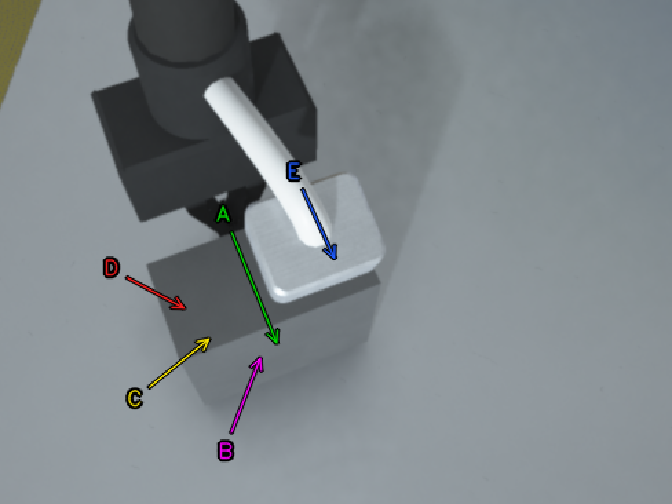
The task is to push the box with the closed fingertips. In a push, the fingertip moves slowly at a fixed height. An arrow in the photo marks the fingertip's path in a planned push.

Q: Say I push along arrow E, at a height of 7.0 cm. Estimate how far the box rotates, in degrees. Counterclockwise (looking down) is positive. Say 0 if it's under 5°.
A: -24
